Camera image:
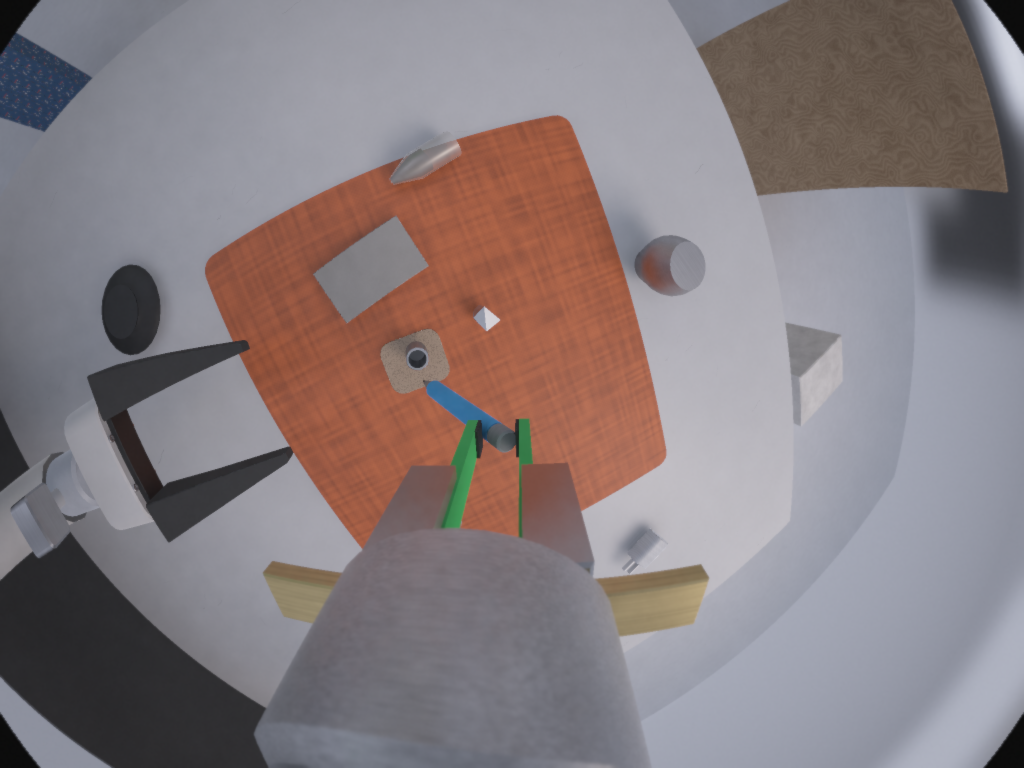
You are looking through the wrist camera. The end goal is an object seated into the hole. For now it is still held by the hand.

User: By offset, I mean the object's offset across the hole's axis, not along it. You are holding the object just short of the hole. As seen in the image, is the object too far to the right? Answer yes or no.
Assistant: Yes
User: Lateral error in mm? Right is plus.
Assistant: 3 mm
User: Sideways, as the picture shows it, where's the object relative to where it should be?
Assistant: Too far right
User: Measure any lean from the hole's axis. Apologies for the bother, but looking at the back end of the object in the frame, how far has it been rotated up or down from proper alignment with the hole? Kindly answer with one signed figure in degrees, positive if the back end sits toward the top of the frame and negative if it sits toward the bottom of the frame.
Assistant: -2.6°
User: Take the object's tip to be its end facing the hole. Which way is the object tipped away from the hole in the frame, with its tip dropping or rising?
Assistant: rising
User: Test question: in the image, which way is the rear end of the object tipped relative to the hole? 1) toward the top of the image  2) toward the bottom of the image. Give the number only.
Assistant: 2
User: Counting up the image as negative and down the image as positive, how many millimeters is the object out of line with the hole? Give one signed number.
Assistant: +14 mm
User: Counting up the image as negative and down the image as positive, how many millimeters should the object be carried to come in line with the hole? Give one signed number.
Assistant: -14 mm
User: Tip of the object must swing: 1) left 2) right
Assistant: 2
